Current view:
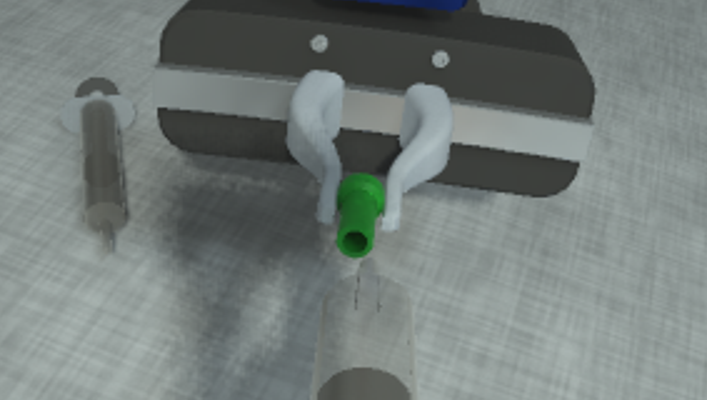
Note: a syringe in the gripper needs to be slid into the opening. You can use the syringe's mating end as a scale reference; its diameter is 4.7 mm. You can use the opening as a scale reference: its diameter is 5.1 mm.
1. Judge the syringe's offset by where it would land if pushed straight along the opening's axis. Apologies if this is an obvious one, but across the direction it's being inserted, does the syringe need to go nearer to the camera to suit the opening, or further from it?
nearer

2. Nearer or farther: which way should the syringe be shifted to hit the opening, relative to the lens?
Nearer

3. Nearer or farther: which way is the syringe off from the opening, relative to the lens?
Farther

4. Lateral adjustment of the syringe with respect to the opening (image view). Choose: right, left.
Left

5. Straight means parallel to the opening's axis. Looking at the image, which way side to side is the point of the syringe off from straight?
Left

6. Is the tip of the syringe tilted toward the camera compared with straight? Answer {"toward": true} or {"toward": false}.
{"toward": false}

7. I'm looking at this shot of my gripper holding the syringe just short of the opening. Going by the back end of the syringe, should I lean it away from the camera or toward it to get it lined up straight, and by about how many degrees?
Away from the camera, 3°

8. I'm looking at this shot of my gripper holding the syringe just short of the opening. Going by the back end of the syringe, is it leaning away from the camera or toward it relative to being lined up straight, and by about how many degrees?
Toward the camera, 3°
